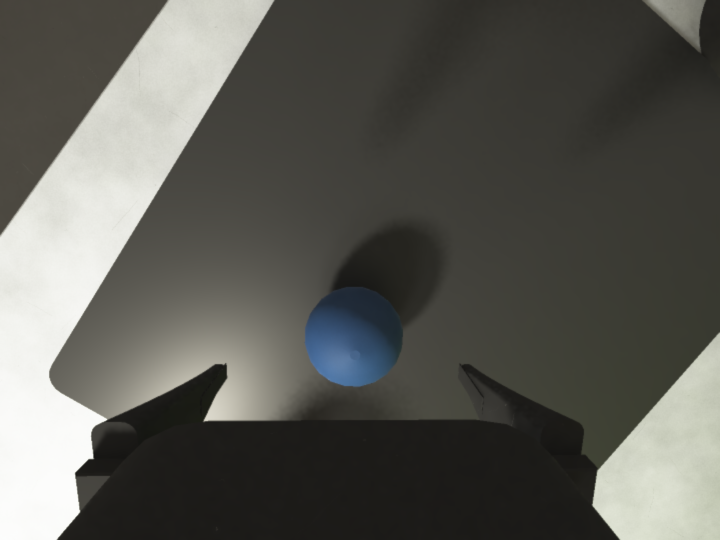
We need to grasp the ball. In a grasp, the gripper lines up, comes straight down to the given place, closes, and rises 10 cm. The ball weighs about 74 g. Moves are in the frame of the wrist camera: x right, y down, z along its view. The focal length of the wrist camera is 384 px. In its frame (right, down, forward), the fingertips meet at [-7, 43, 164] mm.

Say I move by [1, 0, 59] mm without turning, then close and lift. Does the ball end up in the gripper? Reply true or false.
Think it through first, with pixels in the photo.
Open fingertips: [264, 344] and [435, 345]
Their height above the table: 51 mm
Way in: clear.
The fingers overlap it by 10 mm from their tips.
They meet a corner or a slope.
That's too steep for friction to hold.
Answer: false
